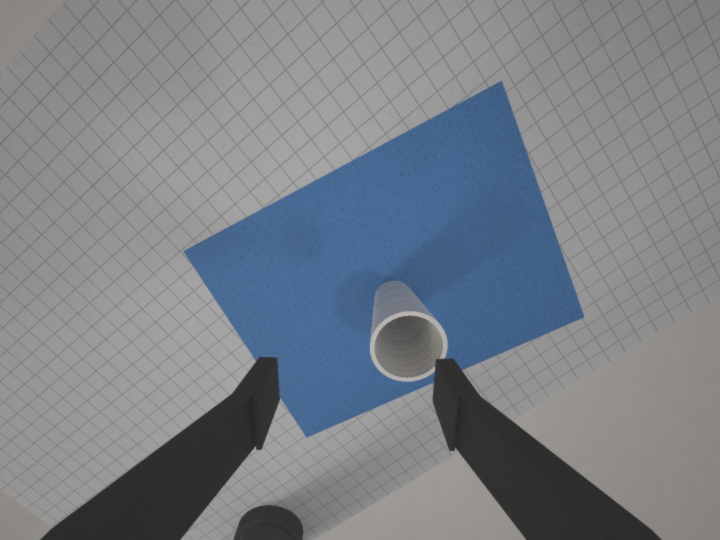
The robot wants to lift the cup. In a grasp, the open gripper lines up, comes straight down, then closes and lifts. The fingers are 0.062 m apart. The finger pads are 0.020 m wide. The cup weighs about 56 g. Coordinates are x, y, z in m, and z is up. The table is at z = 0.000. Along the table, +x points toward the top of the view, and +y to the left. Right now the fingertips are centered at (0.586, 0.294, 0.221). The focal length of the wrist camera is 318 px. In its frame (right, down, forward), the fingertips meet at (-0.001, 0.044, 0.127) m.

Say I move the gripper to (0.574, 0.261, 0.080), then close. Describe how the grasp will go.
It slips out as the fingers close.
